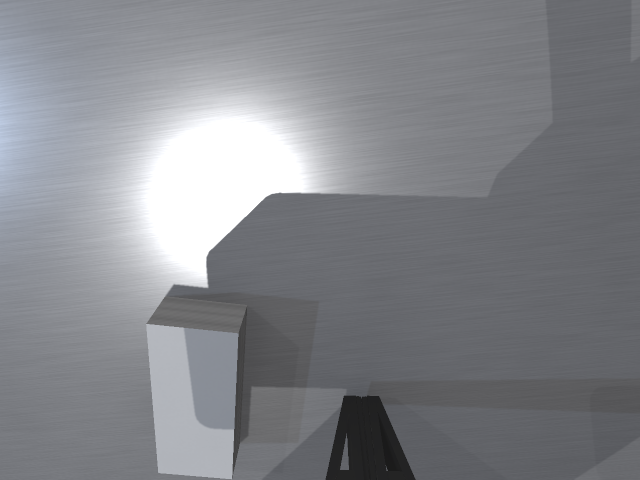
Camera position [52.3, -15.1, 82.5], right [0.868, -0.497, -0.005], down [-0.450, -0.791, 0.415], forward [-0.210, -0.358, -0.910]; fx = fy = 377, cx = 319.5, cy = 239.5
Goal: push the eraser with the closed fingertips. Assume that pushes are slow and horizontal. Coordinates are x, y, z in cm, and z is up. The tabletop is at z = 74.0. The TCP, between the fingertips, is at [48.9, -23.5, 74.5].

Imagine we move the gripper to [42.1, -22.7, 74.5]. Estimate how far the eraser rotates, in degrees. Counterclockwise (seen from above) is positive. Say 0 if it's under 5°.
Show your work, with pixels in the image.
The push goes from [360, 406] to [162, 464].
In the image, it goes mostly left.
The center of mass is at [200, 393]. Projected to the push's height, it's at [201, 389].
The push's line passes below the center of mass.
Pushing left, below the center of mass, turns it clockwise.
Answer: -36

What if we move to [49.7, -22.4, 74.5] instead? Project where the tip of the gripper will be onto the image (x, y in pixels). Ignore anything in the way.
[370, 370]
